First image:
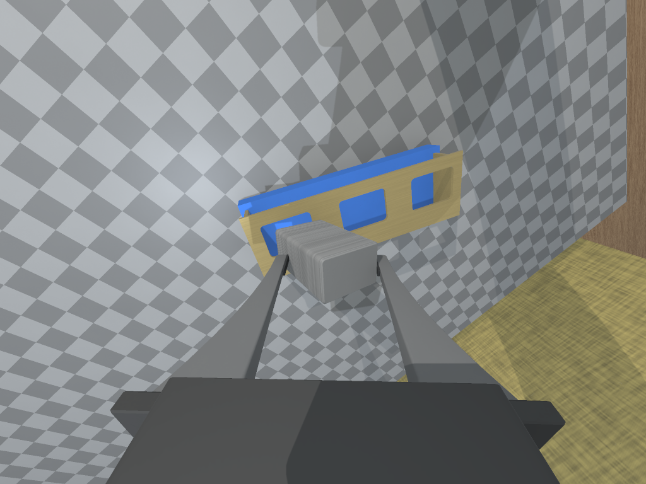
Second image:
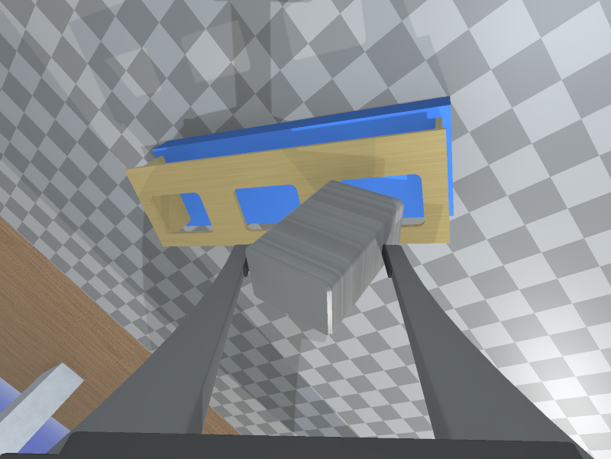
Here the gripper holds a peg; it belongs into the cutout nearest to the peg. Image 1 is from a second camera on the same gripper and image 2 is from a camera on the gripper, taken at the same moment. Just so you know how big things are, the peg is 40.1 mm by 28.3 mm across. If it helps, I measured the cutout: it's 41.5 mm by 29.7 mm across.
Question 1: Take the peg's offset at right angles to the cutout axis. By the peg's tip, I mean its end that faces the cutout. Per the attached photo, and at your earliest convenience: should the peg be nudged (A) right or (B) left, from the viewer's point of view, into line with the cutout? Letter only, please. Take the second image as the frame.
A
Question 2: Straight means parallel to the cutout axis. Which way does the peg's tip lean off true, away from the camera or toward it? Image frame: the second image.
Toward
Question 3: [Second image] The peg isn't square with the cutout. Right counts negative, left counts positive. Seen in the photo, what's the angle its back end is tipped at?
16.1°
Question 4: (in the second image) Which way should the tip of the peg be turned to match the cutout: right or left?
Left
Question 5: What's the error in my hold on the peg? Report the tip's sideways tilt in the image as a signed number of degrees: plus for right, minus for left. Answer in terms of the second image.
16.1°
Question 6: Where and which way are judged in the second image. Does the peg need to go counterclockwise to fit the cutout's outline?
Yes
